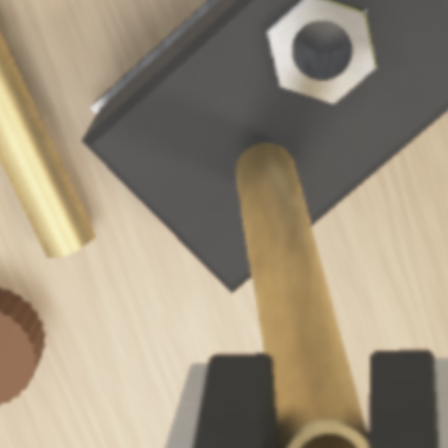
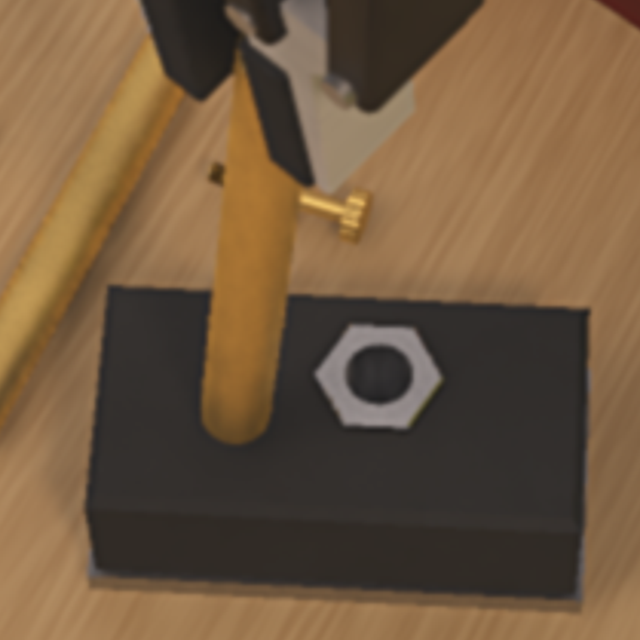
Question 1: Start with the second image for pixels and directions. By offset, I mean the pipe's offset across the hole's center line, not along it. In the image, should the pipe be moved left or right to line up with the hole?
Right
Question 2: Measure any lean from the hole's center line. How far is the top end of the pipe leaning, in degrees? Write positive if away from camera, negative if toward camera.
-4.6°
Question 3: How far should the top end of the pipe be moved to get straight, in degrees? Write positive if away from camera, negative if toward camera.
+4.6°
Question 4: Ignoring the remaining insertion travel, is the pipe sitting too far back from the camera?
No.
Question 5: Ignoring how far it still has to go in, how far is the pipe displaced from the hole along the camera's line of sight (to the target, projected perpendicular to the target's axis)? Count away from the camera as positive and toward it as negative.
-6.9 mm
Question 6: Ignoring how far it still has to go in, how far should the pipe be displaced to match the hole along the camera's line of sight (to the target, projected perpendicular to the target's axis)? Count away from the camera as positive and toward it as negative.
+6.9 mm
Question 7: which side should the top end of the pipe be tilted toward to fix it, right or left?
left
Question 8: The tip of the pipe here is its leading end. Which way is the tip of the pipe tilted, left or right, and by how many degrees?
Left, 4.8 degrees
